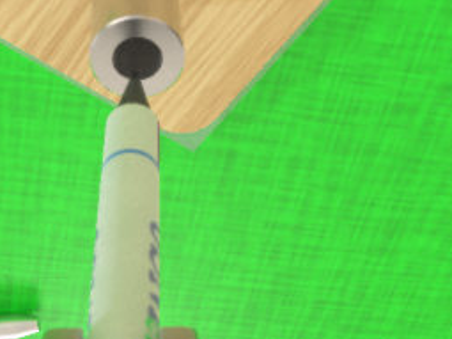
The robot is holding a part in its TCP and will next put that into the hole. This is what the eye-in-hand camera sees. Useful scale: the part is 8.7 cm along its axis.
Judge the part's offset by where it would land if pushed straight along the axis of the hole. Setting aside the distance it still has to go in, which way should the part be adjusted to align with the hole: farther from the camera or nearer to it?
Nearer
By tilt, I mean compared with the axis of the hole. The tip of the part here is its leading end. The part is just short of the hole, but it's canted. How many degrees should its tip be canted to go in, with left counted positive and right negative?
+2°
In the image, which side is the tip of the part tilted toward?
Right
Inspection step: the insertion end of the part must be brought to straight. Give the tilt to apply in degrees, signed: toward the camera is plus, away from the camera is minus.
4°
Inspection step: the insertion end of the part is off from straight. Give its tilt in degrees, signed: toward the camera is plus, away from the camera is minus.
-4°
